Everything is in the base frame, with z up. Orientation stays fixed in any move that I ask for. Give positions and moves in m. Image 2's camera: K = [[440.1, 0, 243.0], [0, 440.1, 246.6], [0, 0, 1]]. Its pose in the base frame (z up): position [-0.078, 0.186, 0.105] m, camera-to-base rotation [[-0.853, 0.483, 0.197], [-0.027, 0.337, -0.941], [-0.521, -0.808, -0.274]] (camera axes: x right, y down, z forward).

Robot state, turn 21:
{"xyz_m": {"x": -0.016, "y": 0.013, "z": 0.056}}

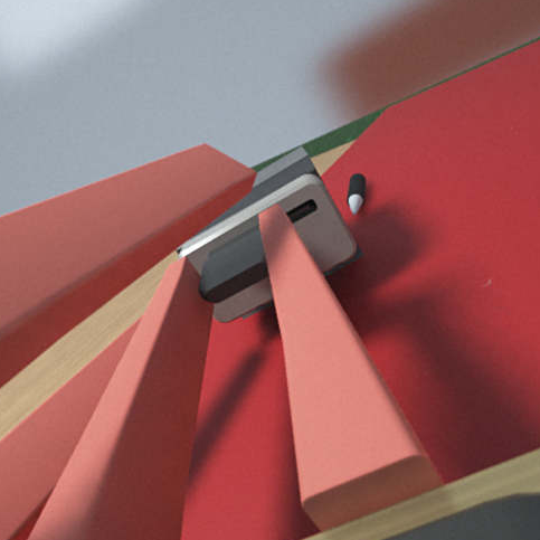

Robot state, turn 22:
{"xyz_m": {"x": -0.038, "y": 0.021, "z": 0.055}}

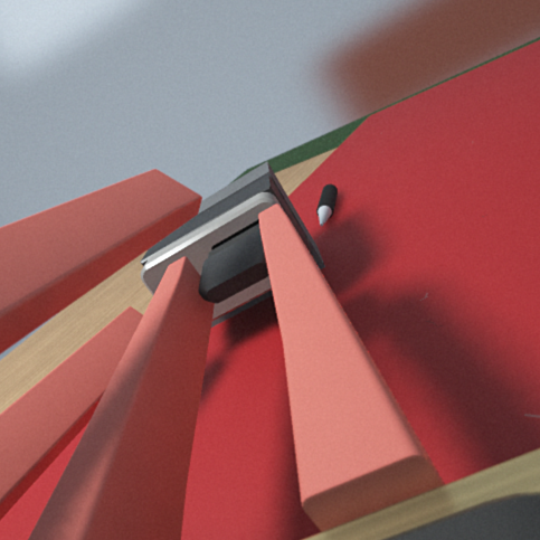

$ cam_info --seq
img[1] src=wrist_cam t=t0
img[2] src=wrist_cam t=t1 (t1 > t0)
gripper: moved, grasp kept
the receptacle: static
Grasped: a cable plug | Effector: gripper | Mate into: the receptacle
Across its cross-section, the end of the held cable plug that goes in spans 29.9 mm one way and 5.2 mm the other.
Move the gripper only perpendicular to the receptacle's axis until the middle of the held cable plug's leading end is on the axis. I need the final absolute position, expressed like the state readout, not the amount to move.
{"x": -0.038, "y": 0.021, "z": 0.054}
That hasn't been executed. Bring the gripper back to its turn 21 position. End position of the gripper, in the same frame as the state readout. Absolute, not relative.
{"x": -0.016, "y": 0.013, "z": 0.056}
